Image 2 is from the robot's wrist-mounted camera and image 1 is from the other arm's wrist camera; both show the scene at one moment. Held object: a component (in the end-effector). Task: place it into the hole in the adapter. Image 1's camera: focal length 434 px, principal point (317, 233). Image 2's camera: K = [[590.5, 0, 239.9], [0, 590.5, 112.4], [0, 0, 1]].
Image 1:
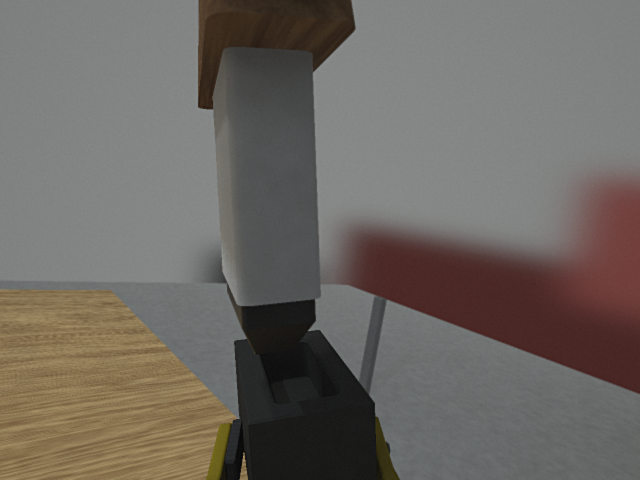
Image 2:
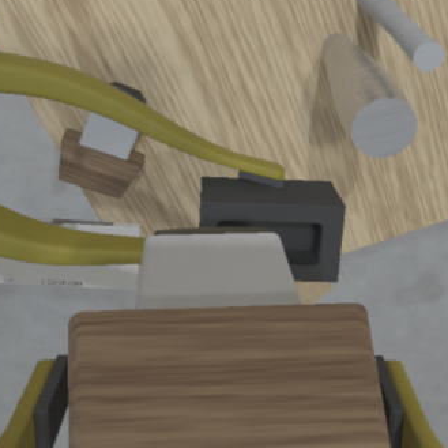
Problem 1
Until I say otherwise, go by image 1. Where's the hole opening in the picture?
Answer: (293, 366)
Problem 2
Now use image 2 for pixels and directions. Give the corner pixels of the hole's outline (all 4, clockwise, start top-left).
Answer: (217, 221), (322, 224), (318, 266), (215, 263)
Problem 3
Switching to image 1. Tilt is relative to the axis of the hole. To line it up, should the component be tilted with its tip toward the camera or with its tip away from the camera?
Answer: Tilt it 2° with its tip away from the camera.
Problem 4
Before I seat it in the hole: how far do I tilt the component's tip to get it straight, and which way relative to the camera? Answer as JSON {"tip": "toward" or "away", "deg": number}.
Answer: {"tip": "away", "deg": 2}
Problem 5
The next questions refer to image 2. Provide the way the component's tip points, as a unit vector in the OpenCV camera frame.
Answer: [-0.09, -0.24, 0.97]
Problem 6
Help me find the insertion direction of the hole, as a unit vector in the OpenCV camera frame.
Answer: [-0.05, -0.23, 0.97]
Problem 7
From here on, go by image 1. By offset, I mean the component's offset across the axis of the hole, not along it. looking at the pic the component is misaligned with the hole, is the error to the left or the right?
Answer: to the left
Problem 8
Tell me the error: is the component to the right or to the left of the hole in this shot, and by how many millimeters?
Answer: To the left, 5.4 millimeters
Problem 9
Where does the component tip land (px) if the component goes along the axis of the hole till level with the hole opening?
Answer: (270, 409)
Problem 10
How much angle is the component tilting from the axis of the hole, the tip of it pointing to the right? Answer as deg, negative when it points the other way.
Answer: 0
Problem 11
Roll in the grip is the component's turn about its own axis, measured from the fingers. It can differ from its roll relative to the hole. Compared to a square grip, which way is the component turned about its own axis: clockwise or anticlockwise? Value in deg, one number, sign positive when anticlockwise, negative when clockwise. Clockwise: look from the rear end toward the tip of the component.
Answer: 0
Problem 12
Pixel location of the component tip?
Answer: (266, 336)
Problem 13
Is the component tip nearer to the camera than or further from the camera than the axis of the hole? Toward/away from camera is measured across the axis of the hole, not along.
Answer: nearer
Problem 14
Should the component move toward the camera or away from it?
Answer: away
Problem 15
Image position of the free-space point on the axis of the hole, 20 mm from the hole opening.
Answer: (289, 286)
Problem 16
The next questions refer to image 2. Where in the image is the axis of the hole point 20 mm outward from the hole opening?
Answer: (276, 276)
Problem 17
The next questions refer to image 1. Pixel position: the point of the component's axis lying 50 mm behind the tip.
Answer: (253, 70)
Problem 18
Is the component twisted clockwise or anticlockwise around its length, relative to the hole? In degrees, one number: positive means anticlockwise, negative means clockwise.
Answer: 2
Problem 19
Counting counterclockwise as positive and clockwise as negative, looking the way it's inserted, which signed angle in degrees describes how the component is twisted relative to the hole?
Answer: 2°
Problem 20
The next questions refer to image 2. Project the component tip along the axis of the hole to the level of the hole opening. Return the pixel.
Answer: (210, 217)
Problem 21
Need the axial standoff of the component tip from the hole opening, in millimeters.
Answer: 15.1 mm
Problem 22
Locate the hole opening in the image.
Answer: (268, 243)
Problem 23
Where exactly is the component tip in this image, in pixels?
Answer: (211, 239)
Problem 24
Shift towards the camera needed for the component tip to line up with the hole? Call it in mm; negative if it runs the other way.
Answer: -11.1
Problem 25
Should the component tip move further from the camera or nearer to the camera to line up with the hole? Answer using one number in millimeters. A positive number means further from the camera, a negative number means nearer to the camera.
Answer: 11.1
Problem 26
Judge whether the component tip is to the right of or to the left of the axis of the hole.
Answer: left
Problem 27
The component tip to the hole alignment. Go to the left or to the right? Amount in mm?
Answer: right, 16.4 mm
